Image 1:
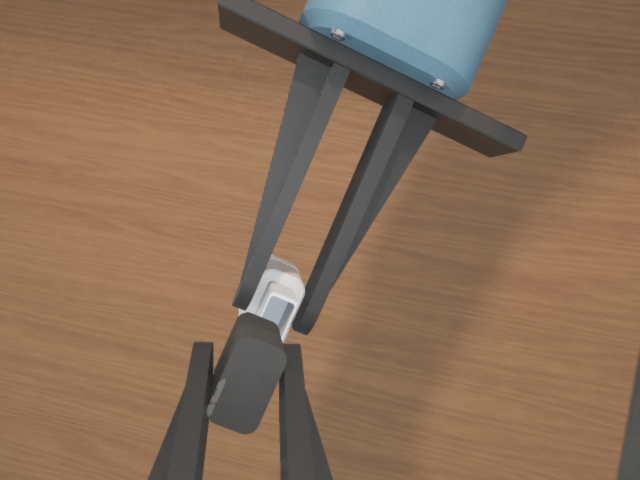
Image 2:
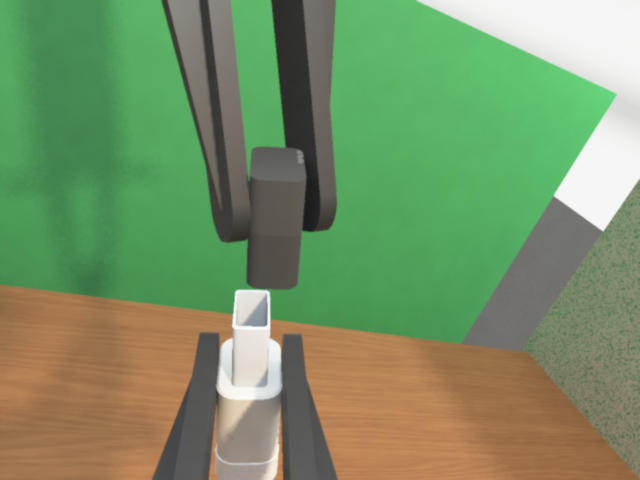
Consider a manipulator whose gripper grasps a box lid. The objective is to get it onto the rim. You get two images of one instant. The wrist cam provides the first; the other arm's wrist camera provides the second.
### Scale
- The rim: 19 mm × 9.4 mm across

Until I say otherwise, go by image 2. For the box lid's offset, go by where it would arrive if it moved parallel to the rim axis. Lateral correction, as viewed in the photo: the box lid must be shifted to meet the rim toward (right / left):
Left
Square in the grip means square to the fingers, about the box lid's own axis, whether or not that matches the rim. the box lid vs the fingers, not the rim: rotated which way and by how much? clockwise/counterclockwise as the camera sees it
clockwise, 21.1°
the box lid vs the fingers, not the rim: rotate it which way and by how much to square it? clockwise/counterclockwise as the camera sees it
counterclockwise, 21.1°
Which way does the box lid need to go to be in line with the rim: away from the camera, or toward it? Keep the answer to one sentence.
It needs to go toward the camera.
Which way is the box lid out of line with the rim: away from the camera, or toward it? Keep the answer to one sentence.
It is out of line away from the camera.
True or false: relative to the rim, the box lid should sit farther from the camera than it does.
False
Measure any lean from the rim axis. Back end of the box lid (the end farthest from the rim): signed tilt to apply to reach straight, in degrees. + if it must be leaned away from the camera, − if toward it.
3.1°
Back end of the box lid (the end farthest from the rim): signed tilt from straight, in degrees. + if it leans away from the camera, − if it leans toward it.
-3.1°
